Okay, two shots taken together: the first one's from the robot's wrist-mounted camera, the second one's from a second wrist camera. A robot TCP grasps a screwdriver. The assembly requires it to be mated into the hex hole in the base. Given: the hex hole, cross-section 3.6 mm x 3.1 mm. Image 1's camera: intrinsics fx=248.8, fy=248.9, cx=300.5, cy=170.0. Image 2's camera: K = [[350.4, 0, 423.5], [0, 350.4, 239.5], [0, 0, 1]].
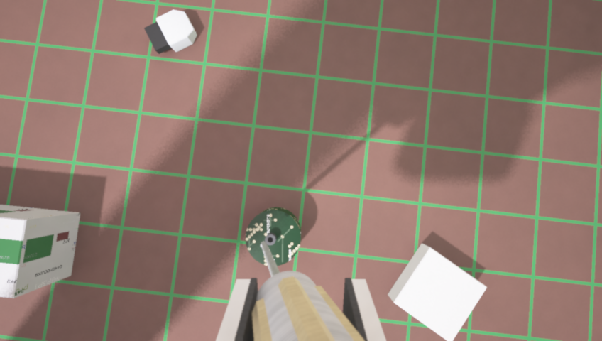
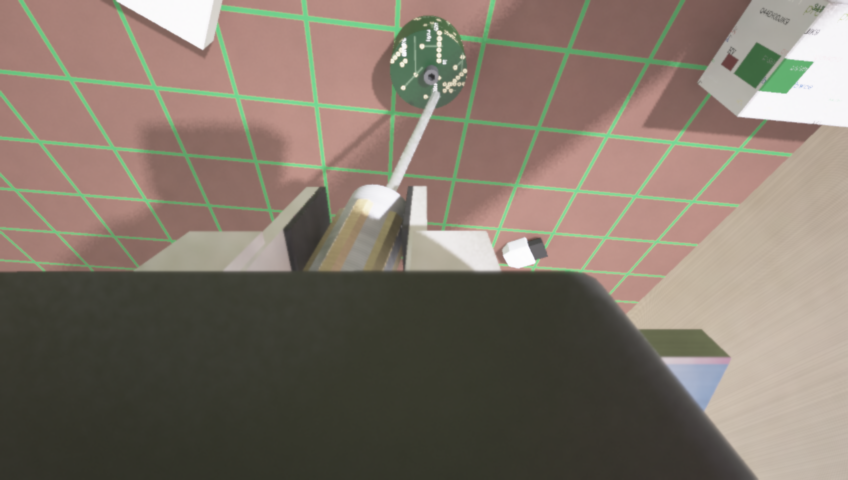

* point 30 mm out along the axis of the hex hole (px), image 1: (262,253)
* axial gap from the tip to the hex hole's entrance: 14.4 mm
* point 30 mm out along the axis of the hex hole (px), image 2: (432,110)
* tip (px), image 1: (263,243)
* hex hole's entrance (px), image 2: (431,77)
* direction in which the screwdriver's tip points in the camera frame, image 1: [-0.23, 0.06, 0.97]

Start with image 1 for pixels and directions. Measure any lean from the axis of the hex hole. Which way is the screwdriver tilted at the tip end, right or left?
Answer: Left

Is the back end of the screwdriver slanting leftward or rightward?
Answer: It slants rightward.

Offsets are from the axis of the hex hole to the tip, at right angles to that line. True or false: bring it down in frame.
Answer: True

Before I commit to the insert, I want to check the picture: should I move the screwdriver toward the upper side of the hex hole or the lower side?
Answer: Move it toward the lower side in the picture.
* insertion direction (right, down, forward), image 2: [0.00, -0.74, 0.67]
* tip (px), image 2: (436,94)
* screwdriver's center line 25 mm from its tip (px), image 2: (422,124)
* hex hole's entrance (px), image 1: (270,239)
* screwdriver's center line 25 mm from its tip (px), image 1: (268,256)
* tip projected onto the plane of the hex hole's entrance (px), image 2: (435,79)
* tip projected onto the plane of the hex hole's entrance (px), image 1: (267,238)

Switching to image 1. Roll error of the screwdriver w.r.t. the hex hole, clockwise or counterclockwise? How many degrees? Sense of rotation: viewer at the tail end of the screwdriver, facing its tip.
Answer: Can't tell exactly from this view: probably between 22 deg clockwise and 10 deg counterclockwise. I'd look again from closer, or from another side.
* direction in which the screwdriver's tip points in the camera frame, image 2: [0.24, -0.72, 0.65]
